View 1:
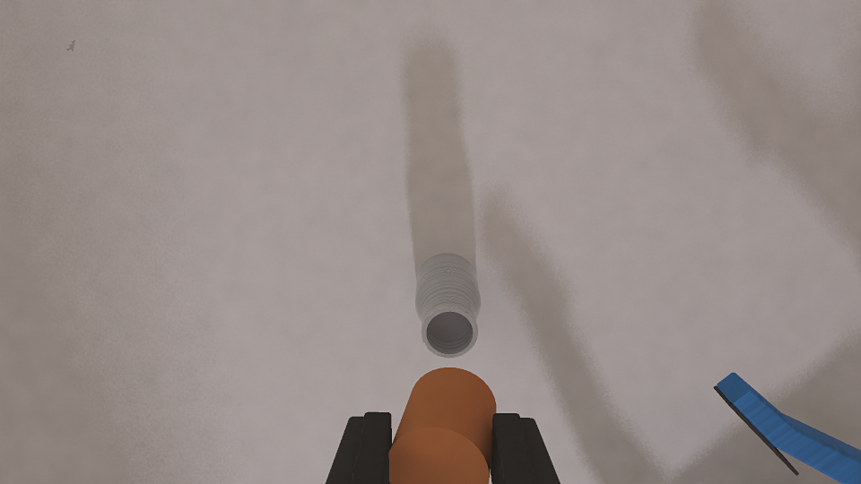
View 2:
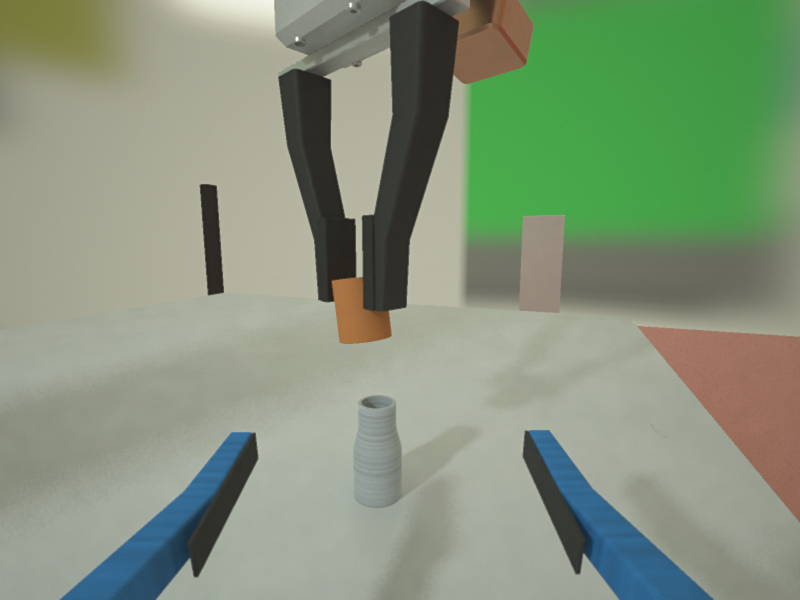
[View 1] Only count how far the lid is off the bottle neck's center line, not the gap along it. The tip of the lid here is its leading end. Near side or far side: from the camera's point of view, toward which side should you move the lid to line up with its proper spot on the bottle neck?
Near side

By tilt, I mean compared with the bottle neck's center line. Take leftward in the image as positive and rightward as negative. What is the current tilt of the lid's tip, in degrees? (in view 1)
-9.1°

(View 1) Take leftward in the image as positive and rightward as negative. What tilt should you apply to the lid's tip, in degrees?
9.1°

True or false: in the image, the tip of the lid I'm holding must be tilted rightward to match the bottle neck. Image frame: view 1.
False
